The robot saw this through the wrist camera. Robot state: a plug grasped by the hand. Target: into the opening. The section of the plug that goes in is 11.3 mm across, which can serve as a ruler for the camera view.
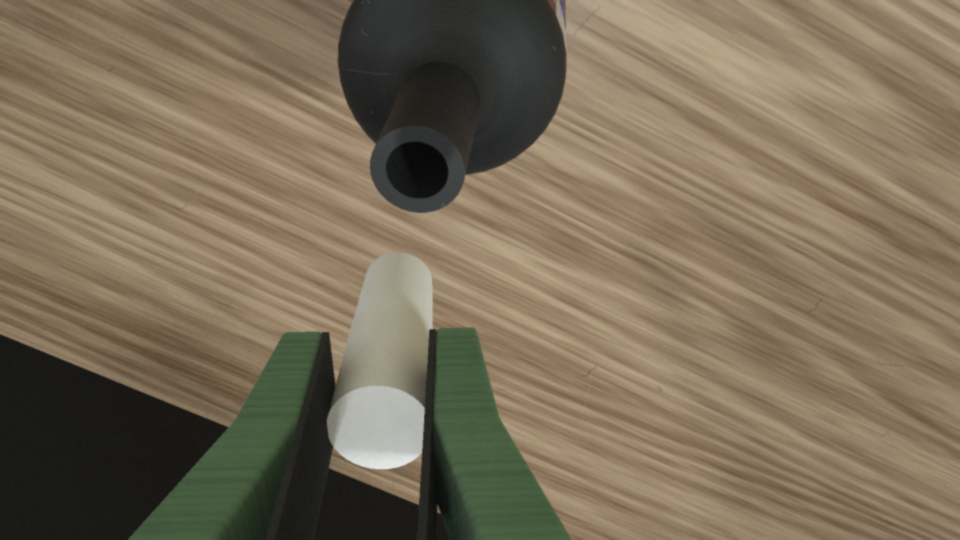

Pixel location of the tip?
[398, 282]
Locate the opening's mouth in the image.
[417, 170]
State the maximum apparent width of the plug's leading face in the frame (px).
67 px
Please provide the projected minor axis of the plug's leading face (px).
58 px
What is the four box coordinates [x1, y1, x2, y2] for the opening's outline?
[385, 141, 448, 198]
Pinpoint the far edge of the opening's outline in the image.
[408, 197]
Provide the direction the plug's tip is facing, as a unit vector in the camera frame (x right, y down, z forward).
[-0.01, -0.46, 0.89]
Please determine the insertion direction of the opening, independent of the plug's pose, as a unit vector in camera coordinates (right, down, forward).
[0.09, -0.53, 0.84]
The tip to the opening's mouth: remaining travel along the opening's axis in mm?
35.1 mm
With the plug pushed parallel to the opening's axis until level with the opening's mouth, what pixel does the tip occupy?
[429, 179]
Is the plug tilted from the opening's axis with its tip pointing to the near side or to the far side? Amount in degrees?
Far side, 6 degrees
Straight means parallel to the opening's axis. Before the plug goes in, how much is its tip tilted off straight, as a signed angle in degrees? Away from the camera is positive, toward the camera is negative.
+6°
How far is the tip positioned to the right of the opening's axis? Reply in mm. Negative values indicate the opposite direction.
2.7
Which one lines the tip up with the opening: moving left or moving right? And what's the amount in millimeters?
Left, 2.7 mm
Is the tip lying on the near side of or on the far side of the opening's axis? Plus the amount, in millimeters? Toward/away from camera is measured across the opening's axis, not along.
Far side, 0.9 mm
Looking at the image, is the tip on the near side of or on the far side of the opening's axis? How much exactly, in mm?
Far side, 0.9 mm
